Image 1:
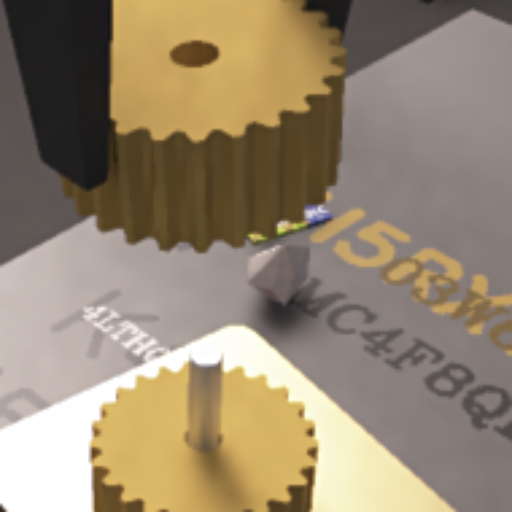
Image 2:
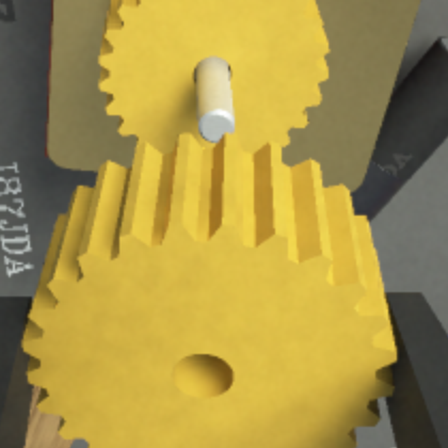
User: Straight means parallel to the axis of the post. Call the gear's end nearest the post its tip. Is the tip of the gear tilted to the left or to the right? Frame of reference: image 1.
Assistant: The tip is tilted to the right.

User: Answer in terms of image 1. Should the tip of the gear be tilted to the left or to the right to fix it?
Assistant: The tip should be tilted to the left.

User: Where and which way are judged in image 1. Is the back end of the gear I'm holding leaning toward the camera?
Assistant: Yes.

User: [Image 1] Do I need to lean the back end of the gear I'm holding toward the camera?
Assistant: No.

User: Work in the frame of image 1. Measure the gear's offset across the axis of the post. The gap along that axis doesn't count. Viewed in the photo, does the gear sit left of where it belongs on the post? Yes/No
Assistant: Yes

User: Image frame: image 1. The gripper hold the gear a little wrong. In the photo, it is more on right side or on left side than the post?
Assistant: Left side

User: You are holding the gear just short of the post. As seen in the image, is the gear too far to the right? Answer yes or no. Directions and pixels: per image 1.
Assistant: No

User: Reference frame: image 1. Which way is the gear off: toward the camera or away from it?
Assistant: Toward the camera, 2.0 mm.
